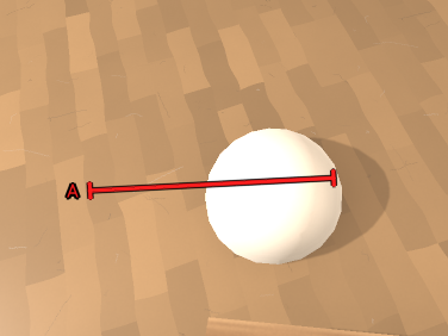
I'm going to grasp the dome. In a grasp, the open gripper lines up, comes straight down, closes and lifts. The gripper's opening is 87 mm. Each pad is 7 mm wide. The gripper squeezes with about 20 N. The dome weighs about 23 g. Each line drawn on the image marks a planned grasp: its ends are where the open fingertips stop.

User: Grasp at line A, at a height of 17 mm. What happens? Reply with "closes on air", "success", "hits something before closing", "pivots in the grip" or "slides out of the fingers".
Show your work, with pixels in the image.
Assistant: Open fingertips: (90, 190) and (333, 177)
Way in: clear.
The fingers overlap it by 9 mm from their tips.
They meet a corner or a slope.
That's too steep for friction to hold.
Answer: slides out of the fingers
